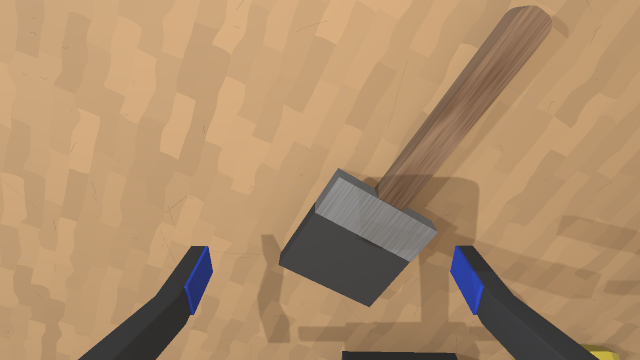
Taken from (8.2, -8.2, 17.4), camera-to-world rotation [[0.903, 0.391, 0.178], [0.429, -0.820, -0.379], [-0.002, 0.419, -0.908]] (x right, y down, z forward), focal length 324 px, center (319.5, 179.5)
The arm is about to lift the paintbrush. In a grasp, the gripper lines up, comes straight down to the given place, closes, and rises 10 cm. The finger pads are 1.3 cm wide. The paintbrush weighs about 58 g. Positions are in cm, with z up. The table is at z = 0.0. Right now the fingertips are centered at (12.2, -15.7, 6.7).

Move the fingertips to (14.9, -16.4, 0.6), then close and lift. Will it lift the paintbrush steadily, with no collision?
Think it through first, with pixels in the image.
Open fingertips: (281, 218) and (445, 217)
Their height above the table: 0.6 cm
Way in: clear.
The fingers overlap it by 0.7 cm from their tips.
Width at the pads: 8.1 cm
Once gripped, the pads press on it about 15° from head-on.
Weight: about 58 g
Center of mass: (384, 205), 1.6 cm horizontally from the middle of where it's gripped
The pads can hold that.
Answer: Yes.

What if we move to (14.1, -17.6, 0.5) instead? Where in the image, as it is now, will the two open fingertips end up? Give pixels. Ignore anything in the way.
(261, 227) and (422, 227)

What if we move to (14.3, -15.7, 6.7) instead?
(259, 276) and (494, 276)
